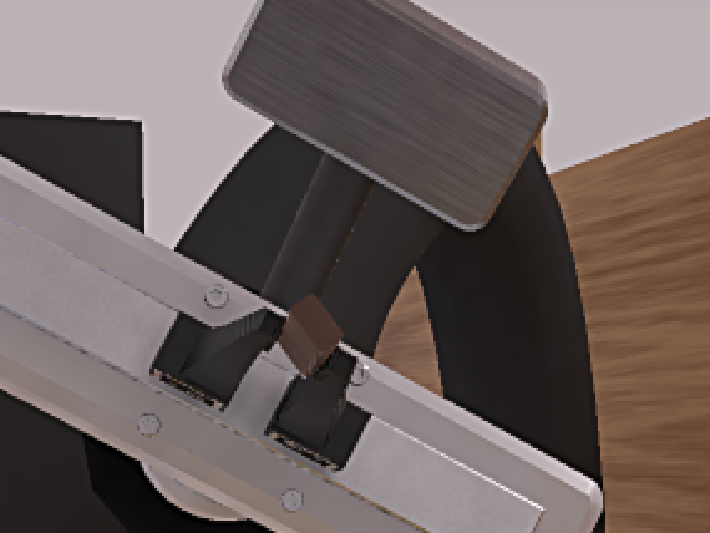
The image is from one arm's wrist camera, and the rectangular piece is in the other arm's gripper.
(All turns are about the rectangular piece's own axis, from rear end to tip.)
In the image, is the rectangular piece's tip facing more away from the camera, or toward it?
toward
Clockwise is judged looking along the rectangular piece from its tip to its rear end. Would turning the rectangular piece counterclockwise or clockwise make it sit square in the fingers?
counterclockwise
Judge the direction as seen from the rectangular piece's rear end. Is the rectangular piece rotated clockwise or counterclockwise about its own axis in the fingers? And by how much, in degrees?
25.7 degrees counterclockwise
